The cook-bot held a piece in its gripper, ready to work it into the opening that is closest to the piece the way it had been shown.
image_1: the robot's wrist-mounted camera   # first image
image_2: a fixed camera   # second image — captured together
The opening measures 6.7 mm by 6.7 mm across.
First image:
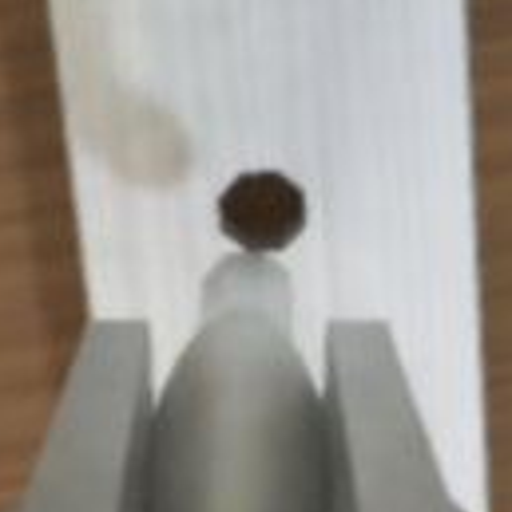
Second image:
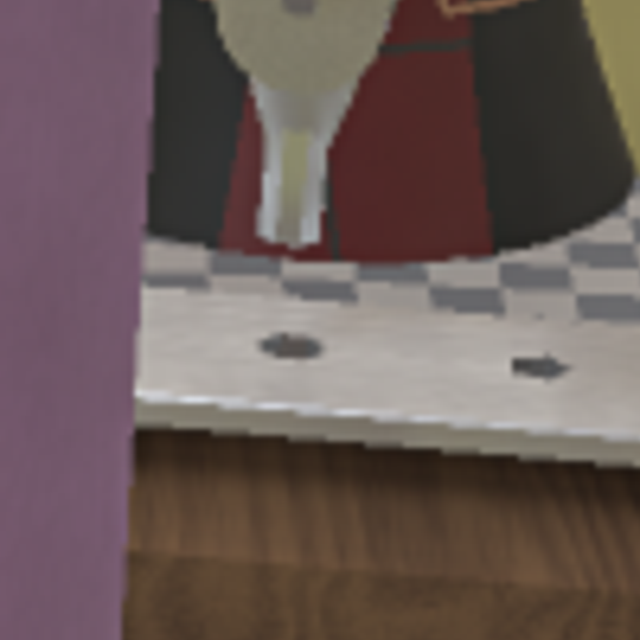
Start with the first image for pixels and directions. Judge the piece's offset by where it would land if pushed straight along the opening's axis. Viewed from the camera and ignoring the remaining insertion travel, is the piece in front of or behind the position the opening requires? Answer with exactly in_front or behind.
behind
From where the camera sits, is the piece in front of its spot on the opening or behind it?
behind
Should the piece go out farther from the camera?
No
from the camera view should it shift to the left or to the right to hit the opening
to the right
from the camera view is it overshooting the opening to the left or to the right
to the left
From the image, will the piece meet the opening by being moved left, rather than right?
No
